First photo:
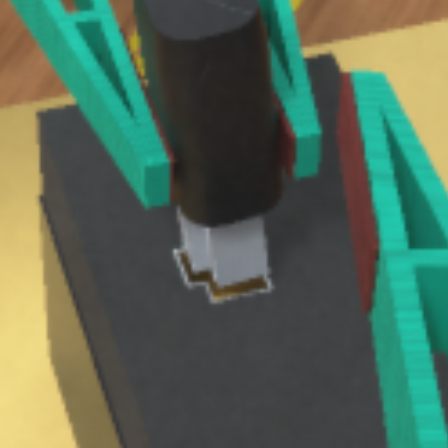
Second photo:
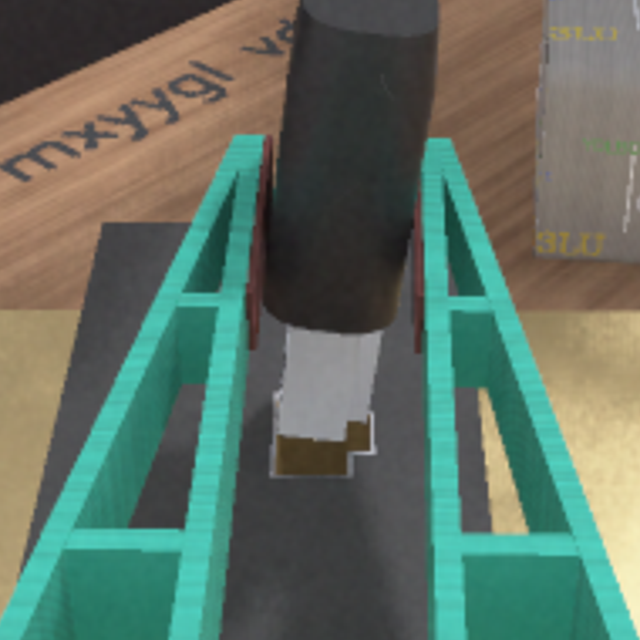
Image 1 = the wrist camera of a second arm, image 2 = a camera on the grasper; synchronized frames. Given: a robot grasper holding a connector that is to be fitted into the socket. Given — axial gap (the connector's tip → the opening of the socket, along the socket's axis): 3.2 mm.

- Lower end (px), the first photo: (230, 247)
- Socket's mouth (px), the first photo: (227, 258)
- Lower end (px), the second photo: (312, 402)
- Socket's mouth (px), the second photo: (312, 433)
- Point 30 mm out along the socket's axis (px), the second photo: (310, 181)
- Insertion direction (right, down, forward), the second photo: [-0.02, 0.85, 0.52]
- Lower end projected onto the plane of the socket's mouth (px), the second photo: (312, 427)
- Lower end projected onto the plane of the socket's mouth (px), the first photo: (229, 264)

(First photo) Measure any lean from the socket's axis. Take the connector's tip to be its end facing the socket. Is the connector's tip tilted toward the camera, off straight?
No.

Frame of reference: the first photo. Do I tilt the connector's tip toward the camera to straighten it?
Yes.

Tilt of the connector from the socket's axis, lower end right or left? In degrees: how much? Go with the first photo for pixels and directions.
6° right

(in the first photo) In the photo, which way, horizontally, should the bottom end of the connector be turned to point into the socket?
Left

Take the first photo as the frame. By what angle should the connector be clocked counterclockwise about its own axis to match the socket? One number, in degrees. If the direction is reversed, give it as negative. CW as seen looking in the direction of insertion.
1

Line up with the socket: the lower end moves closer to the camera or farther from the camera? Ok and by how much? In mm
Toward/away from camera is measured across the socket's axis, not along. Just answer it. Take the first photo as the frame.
1 mm farther

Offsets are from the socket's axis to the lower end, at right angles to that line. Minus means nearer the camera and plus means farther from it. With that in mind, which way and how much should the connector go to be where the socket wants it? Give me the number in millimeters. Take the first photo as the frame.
+1 mm

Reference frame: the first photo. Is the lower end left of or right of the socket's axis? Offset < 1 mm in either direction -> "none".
none
